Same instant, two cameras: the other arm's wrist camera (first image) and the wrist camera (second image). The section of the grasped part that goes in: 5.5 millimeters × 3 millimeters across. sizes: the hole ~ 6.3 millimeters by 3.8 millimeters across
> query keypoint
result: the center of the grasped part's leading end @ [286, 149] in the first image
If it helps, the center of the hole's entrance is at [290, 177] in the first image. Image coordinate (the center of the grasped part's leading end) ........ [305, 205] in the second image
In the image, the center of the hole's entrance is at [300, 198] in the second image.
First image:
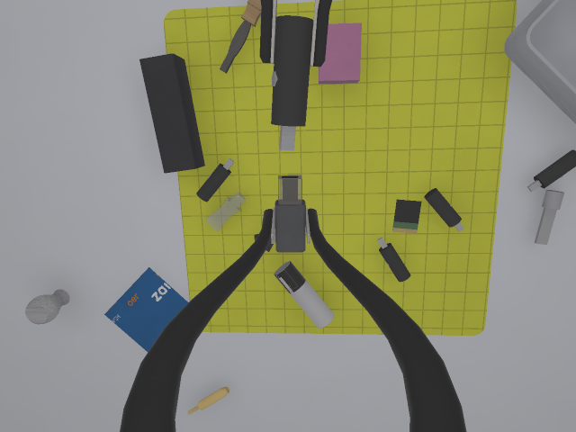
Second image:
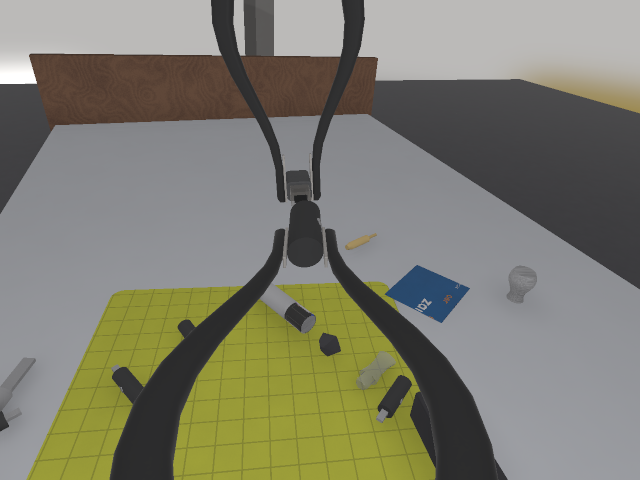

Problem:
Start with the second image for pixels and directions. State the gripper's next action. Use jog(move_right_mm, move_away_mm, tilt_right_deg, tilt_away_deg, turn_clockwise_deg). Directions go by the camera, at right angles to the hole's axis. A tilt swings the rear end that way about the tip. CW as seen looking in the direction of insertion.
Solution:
jog(-1.3, 0.9, 4, 0, 16)

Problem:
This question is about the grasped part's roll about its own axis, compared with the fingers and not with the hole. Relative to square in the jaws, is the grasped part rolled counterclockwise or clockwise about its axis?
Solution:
counterclockwise
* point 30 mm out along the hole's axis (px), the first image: [289, 99]
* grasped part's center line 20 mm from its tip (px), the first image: [290, 96]
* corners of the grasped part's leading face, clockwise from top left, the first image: [279, 149], [292, 149], [294, 150], [280, 150]
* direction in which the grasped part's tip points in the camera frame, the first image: [-0.06, 0.95, 0.31]
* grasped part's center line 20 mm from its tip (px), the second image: [305, 222]
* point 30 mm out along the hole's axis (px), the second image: [305, 224]
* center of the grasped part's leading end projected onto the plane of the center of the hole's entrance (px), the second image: [303, 196]
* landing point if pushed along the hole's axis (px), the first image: [287, 177]
